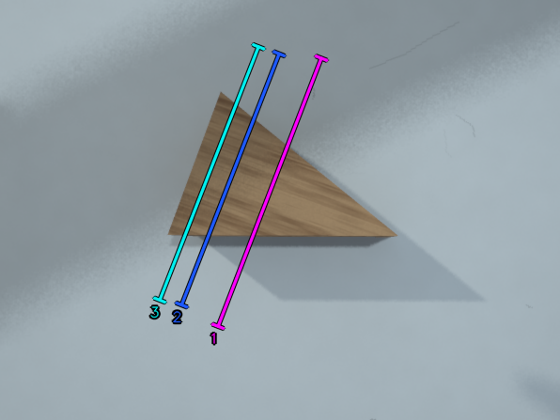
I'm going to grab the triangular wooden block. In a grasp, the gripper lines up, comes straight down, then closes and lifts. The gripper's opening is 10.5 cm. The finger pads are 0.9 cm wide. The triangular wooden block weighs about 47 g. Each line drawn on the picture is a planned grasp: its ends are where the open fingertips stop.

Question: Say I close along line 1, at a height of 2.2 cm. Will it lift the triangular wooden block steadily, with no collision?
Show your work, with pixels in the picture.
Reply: Open fingertips: (218, 326) and (321, 58)
Way in: clear.
The fingers overlap it by 2.0 cm from their tips.
Width at the pads: 3.6 cm
Once gripped, the pads press on it about 20° from head-on.
Weight: about 47 g
Center of mass: (269, 192), 0.0 cm horizontally from the middle of where it's gripped
The pads can hold that.
Answer: Yes.
